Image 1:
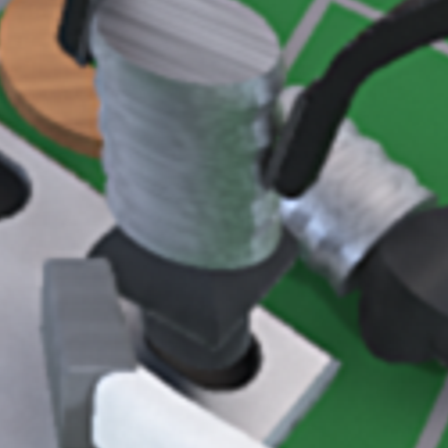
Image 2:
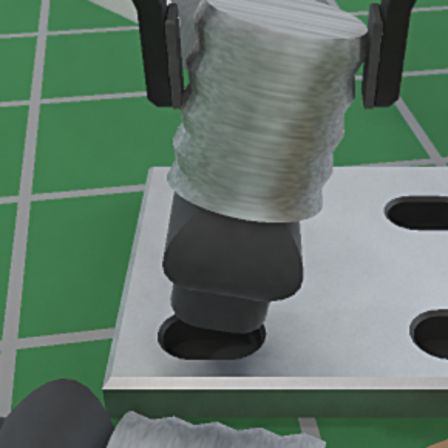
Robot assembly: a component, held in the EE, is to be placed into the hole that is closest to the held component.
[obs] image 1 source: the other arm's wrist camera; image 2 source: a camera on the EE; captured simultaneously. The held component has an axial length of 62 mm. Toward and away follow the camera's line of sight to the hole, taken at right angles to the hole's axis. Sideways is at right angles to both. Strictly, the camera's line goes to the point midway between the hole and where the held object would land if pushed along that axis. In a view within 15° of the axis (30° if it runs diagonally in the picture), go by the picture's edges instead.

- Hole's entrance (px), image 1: (202, 341)
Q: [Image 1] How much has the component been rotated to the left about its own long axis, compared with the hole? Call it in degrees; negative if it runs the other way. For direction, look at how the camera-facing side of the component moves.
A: 0.0
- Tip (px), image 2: (217, 310)
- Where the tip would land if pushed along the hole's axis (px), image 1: (189, 344)
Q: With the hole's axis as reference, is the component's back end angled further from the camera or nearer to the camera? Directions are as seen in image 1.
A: Further
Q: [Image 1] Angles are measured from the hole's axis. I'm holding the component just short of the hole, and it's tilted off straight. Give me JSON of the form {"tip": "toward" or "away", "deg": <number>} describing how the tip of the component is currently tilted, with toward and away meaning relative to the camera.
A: {"tip": "toward", "deg": 3.2}
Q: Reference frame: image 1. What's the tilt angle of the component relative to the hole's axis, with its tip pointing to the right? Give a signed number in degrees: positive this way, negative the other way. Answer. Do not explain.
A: 11.5
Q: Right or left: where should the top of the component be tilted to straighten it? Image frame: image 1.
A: right
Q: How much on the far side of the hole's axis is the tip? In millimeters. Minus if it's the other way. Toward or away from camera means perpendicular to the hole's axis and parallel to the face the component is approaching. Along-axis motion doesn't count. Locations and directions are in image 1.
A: -1.5
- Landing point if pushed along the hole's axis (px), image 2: (218, 326)
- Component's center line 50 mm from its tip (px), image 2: (270, 81)
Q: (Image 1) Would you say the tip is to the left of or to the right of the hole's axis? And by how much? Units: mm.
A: Left, 1.9 mm
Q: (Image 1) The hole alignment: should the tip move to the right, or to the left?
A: Right
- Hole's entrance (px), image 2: (211, 333)
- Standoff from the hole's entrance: 4.4 mm
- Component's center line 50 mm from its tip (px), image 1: (188, 100)
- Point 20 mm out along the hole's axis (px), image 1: (225, 273)
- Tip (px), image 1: (194, 330)
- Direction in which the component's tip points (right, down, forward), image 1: [0.16, 0.68, 0.71]
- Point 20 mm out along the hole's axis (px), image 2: (208, 253)
